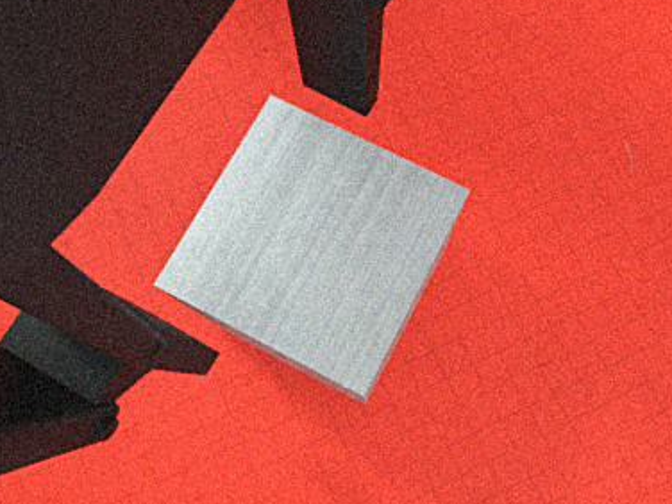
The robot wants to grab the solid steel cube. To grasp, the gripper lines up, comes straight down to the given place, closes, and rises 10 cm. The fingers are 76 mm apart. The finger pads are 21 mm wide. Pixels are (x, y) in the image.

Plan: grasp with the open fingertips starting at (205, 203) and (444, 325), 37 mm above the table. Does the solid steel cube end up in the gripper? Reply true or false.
true
